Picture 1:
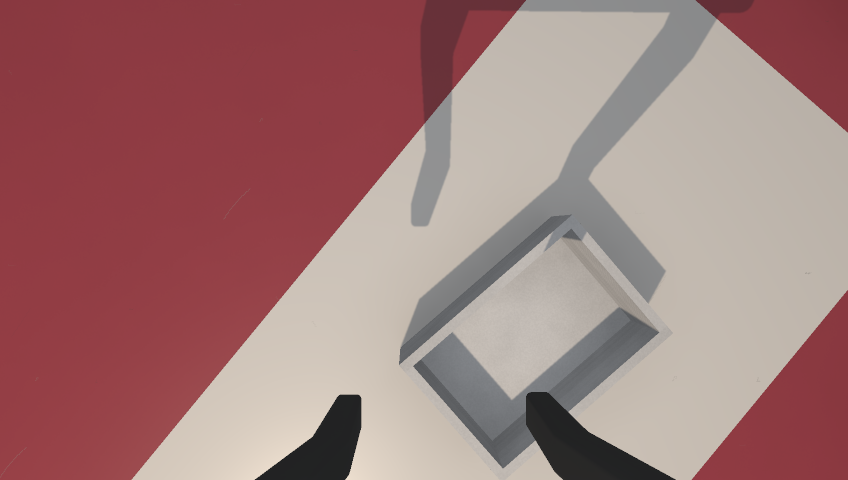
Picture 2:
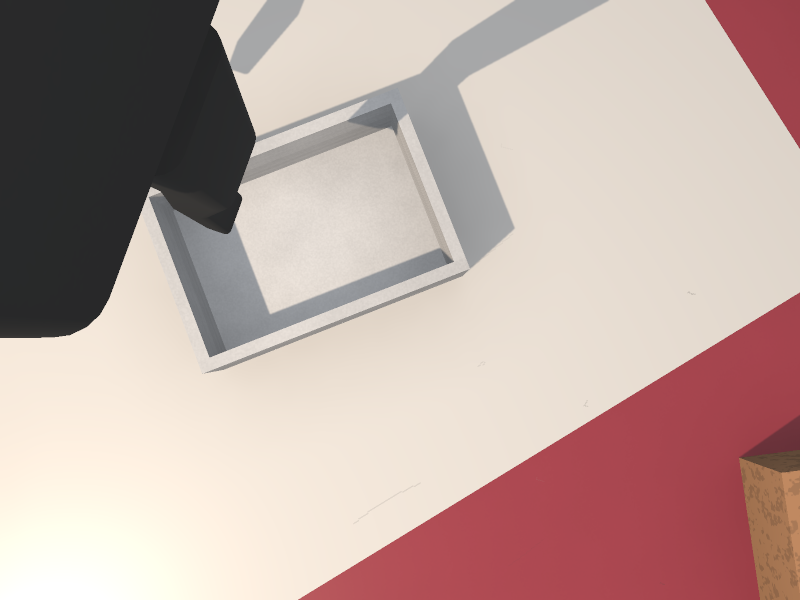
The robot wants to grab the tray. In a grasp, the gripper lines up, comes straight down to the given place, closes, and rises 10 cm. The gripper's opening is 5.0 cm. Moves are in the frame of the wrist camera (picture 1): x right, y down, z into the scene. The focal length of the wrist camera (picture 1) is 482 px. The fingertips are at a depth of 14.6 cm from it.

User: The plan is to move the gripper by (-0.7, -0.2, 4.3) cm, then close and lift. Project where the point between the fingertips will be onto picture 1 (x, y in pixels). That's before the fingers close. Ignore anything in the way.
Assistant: (420, 368)

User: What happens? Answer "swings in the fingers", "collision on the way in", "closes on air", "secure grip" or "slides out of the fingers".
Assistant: closes on air

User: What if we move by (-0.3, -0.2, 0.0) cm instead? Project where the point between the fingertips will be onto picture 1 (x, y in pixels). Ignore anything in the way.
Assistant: (432, 405)

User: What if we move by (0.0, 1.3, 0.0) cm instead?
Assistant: (444, 455)

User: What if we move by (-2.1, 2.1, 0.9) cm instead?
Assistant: (377, 466)

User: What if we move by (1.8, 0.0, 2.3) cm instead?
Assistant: (491, 388)
